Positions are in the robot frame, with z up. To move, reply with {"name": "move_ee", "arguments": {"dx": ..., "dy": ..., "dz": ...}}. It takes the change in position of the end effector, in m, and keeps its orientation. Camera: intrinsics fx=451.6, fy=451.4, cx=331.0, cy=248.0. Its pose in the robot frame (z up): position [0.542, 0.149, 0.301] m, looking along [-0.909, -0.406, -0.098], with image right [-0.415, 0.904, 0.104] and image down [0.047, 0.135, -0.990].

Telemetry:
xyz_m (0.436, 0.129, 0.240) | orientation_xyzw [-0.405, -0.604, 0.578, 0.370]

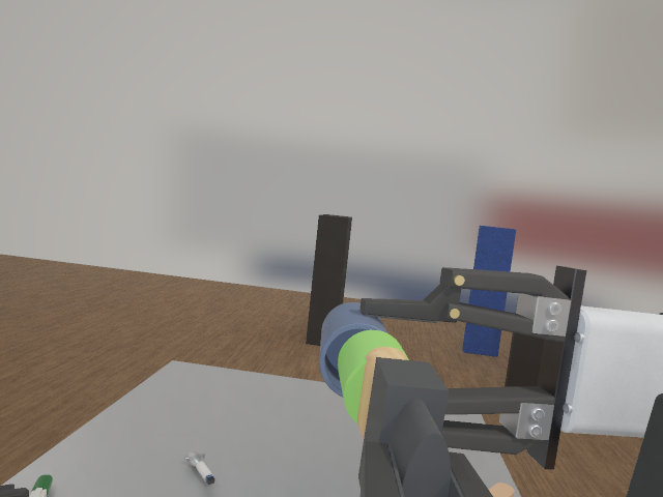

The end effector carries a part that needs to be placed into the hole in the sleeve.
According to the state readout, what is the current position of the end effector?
(0.436, 0.129, 0.240)
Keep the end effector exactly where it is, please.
{"name": "move_ee", "arguments": {"dx": 0.000, "dy": 0.000, "dz": 0.000}}
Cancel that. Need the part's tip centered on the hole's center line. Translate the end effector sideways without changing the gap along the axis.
{"name": "move_ee", "arguments": {"dx": 0.002, "dy": -0.003, "dz": -0.004}}
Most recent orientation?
[-0.405, -0.604, 0.578, 0.370]
